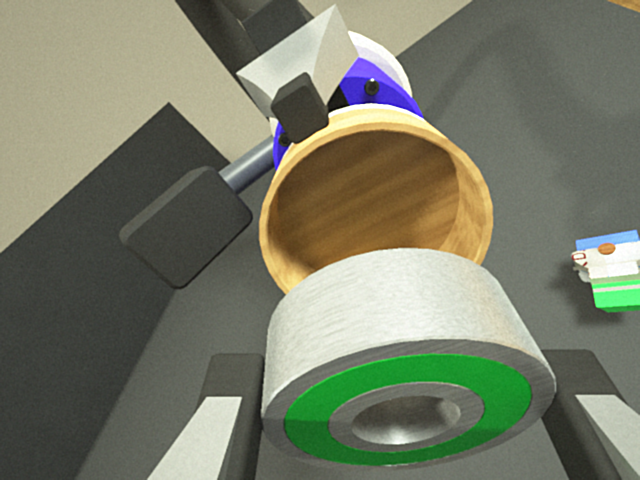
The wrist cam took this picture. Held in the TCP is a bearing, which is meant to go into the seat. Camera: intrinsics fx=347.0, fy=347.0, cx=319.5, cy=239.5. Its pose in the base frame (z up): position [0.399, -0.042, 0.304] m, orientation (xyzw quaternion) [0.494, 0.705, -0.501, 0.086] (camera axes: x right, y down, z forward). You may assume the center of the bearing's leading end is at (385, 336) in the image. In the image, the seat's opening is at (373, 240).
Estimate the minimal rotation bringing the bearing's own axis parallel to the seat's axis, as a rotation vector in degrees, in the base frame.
[7, -8, 3]

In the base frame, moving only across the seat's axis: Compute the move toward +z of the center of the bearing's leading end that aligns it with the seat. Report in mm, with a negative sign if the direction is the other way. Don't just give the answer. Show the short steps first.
Move to the right ≈ 1.4 mm, along [-0.58, 0.70, -0.41]
Move away from the viewer ≈ -13.3 mm, along [0.38, -0.22, -0.90]
z: 1.4 × -0.41 + -13.3 × -0.9 = 11.4 mm
Final answer: 11.4

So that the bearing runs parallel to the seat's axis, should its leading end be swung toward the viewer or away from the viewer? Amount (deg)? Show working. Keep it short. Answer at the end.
Leading end at (385, 336)
10 mm back along its center line: (396, 384)
If it were straight, that would be at (393, 378)
The difference has a component of 7.5 px away from the viewer
At about 3.86 px/mm, that's 7.5 / 3.86 = 1.9 mm
Its tail end leans asin(1.9 / 10) = 11° that way, so its leading end points toward the viewer
Final answer: 11° away

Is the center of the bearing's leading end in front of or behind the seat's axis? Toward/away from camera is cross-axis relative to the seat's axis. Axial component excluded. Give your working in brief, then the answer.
Leading end at (385, 336), seat at (373, 240)
Gap along the axis ≈ 15.3 mm
Pushed straight in, it lands at (377, 289)
Its miss has a component of 48.7 px away from the viewer
Scale that way ≈ 3.65 px/mm
Offset = 48.7 / 3.65 = 13.3 mm
Final answer: Behind

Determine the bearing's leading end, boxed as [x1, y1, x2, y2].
[268, 248, 506, 394]

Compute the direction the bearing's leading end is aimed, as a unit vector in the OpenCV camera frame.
[-0.05, -0.63, 0.77]

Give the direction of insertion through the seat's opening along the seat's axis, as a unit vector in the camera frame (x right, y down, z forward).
[0.03, -0.49, 0.87]

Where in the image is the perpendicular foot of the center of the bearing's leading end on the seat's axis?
(382, 282)

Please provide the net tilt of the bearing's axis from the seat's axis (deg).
11
